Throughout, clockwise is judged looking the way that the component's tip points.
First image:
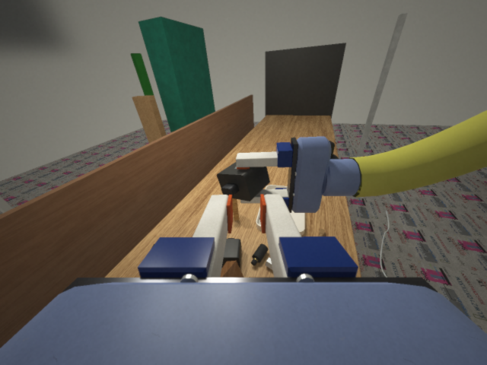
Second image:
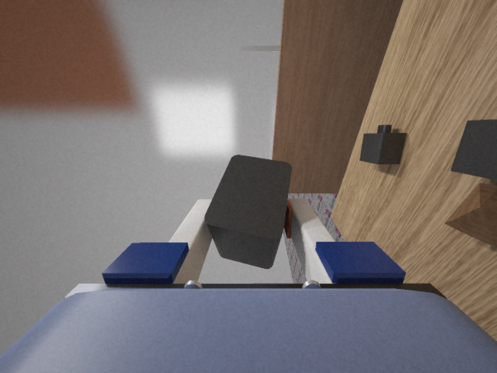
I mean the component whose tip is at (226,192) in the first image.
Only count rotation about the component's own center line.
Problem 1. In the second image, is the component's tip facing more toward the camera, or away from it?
away
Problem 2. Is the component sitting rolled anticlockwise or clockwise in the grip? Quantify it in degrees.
clockwise, 14°
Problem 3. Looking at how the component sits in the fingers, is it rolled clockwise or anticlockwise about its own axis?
clockwise
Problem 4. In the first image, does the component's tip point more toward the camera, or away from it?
toward
